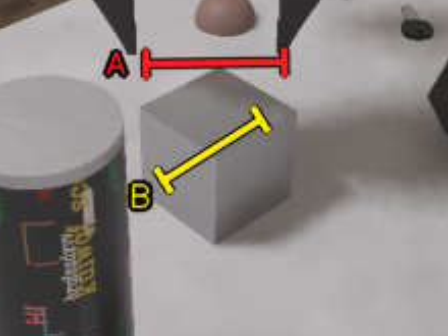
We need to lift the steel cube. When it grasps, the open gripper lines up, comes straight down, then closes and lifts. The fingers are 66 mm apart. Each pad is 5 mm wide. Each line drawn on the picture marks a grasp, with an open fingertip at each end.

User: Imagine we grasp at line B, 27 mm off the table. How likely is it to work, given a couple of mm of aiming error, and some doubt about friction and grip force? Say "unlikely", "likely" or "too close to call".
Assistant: likely
